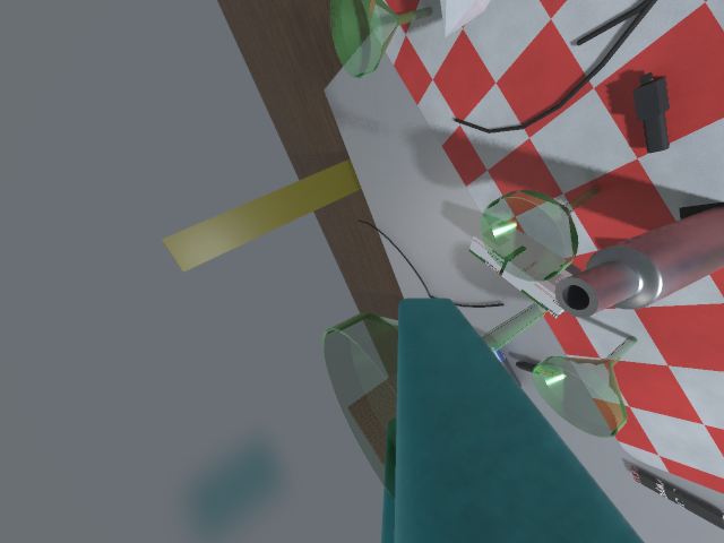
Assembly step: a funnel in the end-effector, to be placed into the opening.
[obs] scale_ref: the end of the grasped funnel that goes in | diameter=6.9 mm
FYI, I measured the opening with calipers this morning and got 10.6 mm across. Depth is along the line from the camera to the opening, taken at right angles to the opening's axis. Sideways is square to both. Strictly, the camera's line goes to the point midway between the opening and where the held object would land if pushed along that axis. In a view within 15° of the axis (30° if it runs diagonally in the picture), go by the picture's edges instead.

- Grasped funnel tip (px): (538, 309)
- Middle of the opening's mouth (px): (575, 297)
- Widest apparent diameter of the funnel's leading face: 16 px
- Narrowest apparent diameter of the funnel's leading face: 11 px
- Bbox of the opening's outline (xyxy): [562, 284, 589, 310]
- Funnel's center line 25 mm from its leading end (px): (497, 337)
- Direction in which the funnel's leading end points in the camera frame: [0.84, -0.34, 0.43]
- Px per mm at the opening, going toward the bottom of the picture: 2.7
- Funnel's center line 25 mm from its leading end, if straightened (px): (489, 330)
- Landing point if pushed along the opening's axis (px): (569, 296)
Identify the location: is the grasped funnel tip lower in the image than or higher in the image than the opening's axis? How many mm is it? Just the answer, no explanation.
1.3 mm higher
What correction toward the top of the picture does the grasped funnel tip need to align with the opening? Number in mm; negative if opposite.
-1.3
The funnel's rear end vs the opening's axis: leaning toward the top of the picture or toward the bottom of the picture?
Down
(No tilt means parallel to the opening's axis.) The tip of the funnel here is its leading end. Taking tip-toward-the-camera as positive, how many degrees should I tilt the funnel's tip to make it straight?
4 degrees
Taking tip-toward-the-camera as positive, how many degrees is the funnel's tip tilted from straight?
-4 degrees
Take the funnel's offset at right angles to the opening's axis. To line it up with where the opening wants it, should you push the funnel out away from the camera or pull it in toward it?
Pull in
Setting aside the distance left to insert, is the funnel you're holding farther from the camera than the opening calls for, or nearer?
Farther
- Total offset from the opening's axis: 2.3 mm
